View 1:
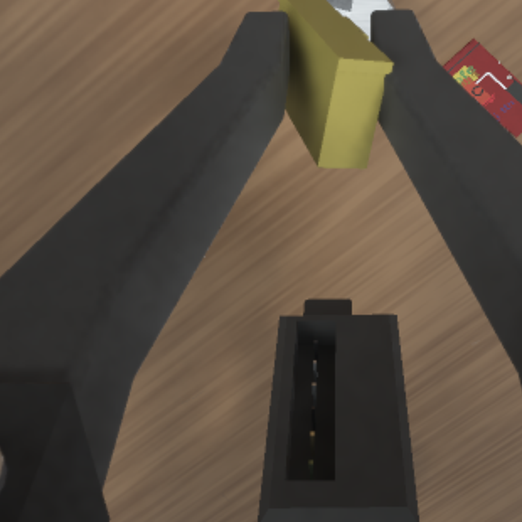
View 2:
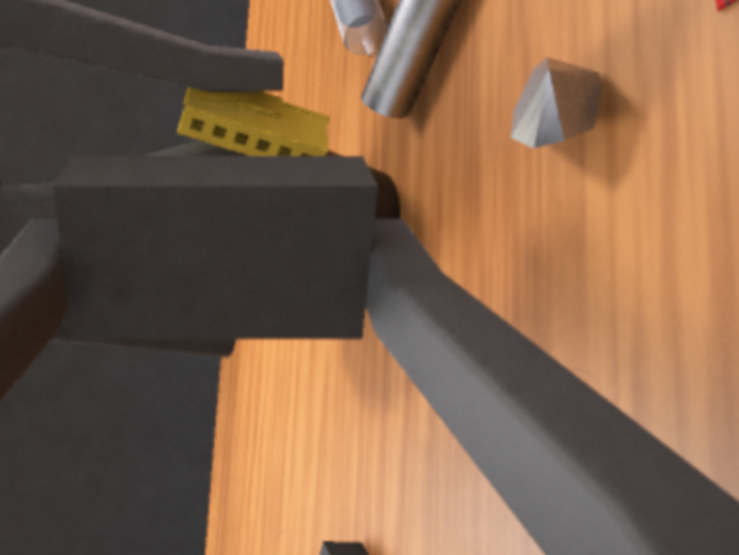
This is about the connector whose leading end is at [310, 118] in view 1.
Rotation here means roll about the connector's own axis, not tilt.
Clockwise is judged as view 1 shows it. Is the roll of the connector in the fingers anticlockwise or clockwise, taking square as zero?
anticlockwise
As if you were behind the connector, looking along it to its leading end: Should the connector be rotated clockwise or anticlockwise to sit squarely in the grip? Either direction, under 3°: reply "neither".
clockwise
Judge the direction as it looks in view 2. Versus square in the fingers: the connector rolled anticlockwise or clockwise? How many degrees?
clockwise, 18°
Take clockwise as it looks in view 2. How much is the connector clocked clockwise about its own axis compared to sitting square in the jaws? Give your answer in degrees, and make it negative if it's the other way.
18
